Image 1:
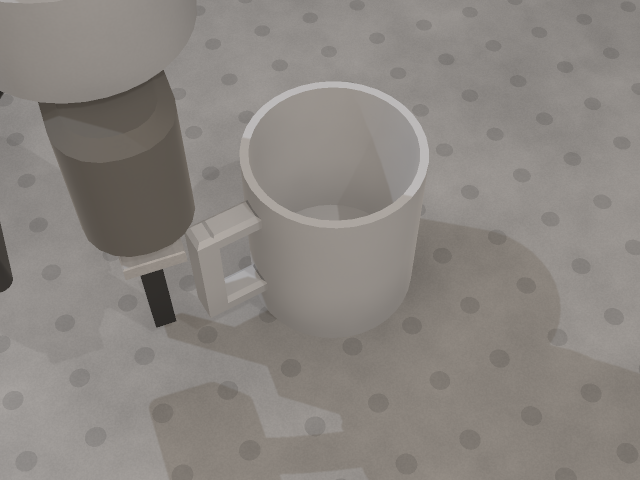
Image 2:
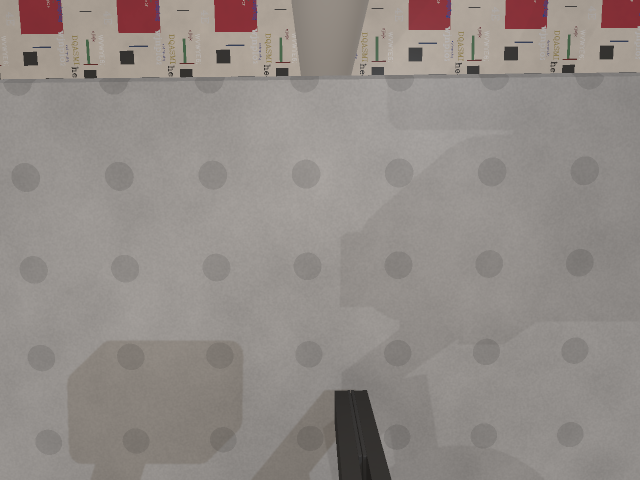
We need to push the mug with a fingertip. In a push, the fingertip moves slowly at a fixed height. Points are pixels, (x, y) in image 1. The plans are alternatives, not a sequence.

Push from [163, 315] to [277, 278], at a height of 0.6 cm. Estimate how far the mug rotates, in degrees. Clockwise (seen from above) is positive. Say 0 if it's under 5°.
0

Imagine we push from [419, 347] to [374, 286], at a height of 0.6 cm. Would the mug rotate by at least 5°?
Yes.

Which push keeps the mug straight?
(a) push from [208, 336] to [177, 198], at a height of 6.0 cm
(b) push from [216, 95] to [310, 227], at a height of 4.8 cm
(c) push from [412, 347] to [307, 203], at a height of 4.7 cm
(c)

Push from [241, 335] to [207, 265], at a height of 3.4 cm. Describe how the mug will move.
It slides, and turns clockwise by about 20° (seen from above).
